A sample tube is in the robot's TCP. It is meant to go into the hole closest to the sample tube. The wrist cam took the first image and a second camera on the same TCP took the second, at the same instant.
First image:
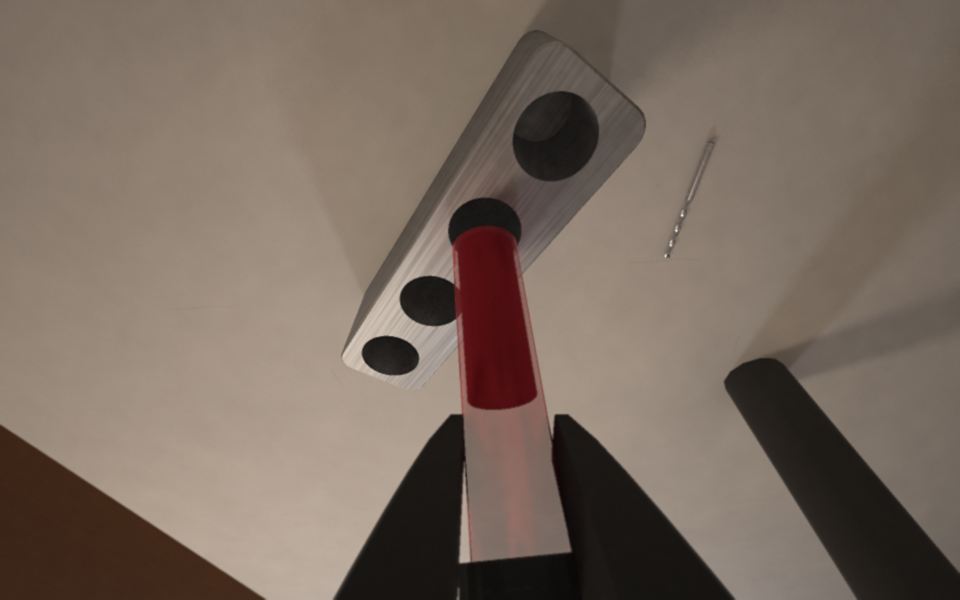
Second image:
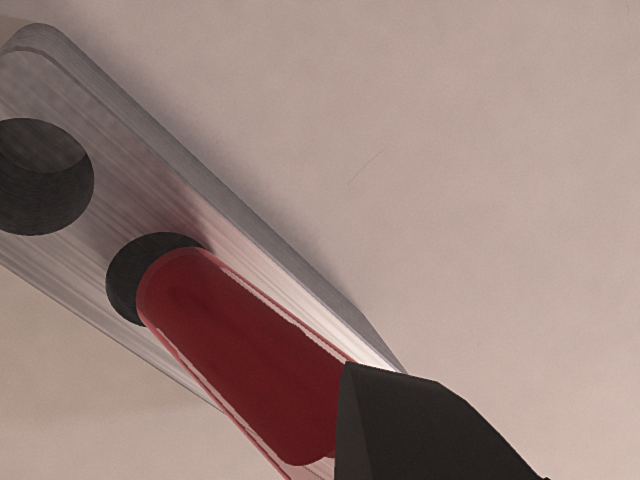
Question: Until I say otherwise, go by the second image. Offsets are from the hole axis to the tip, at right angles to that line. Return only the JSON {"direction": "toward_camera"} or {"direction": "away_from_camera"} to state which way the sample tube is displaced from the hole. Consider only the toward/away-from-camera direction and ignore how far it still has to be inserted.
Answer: {"direction": "away_from_camera"}
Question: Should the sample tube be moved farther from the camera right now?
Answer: No
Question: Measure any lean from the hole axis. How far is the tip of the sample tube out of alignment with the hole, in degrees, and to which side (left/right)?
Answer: 18 degrees, left
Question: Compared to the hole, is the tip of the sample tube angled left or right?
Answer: Left.
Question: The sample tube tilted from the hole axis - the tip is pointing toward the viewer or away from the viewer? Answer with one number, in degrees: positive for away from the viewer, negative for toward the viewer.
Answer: -2
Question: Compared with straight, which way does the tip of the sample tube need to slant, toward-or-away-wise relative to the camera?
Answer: Away from the camera
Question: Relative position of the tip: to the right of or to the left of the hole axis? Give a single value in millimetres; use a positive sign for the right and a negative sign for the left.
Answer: 4.0
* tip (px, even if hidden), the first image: (484, 247)
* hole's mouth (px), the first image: (484, 232)
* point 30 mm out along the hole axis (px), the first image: (485, 275)
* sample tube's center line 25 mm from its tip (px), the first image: (490, 299)
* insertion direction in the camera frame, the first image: [0.00, -0.62, 0.78]
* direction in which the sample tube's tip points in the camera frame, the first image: [-0.08, -0.83, 0.55]
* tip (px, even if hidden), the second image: (180, 290)
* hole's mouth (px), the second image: (162, 281)
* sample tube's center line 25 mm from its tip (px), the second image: (227, 332)
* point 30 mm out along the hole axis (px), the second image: (175, 342)
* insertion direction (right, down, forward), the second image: [-0.32, -0.39, 0.86]
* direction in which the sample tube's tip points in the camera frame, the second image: [-0.60, -0.33, 0.73]
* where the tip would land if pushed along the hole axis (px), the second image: (178, 283)
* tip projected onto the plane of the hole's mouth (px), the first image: (484, 242)
